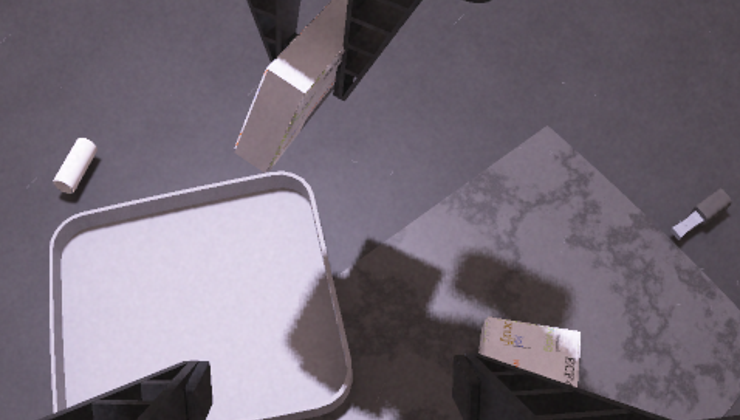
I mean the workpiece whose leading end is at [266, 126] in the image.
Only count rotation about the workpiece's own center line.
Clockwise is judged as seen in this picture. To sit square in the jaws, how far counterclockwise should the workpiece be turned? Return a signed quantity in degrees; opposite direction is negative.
15
